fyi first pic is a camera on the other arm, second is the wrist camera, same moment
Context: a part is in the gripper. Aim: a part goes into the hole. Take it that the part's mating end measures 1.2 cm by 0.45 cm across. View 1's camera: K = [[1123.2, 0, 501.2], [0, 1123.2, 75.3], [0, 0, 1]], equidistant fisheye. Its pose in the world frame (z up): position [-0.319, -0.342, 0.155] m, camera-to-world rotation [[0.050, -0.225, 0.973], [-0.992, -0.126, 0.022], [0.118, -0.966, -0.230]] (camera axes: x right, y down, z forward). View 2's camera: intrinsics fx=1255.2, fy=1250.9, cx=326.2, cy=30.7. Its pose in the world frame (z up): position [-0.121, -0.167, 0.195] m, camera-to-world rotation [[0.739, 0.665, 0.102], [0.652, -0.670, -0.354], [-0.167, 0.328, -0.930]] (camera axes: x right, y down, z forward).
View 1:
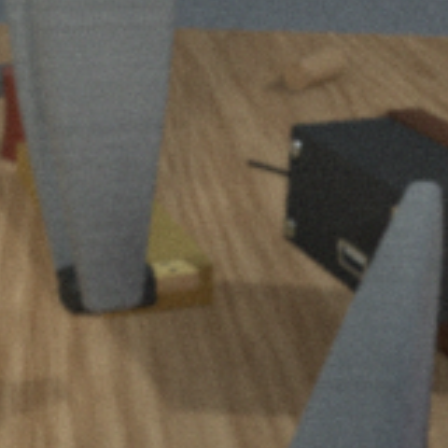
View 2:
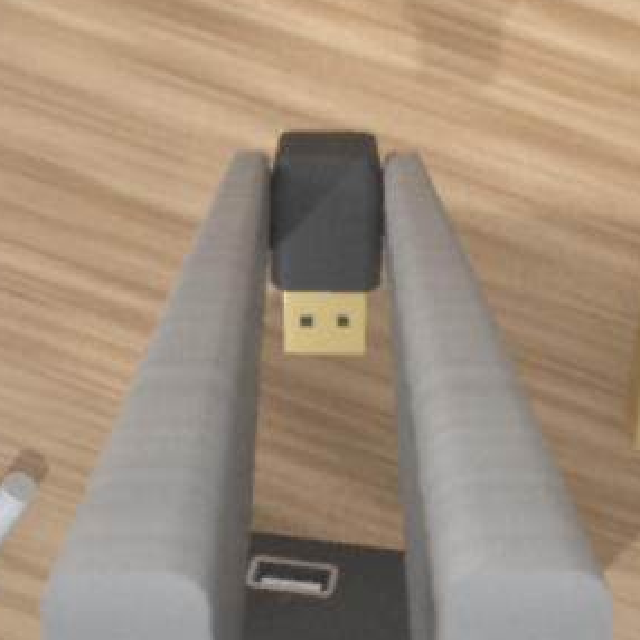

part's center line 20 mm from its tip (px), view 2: [326, 226]
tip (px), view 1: [190, 273]
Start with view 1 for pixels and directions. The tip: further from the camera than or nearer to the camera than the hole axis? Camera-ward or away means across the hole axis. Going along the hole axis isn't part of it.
further
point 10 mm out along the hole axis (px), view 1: [319, 265]
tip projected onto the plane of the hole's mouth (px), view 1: [342, 249]
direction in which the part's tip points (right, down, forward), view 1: [0.79, -0.06, 0.61]
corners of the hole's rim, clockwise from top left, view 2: [258, 560], [331, 570], [326, 591], [251, 582]
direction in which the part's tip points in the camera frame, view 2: [-0.02, 0.95, 0.32]
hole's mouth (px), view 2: [291, 576]
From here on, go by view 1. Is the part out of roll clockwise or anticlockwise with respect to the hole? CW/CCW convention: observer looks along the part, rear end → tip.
anticlockwise
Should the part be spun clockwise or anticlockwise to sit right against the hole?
clockwise
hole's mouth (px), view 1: [352, 259]
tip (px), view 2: [324, 346]
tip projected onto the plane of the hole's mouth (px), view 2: [323, 583]
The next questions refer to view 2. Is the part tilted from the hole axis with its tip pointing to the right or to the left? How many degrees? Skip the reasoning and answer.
0.7 degrees left
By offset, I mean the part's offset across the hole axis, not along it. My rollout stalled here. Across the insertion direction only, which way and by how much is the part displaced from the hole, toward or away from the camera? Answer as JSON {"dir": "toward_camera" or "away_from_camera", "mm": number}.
{"dir": "toward_camera", "mm": 2}
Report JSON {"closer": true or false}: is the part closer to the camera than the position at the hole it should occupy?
{"closer": true}
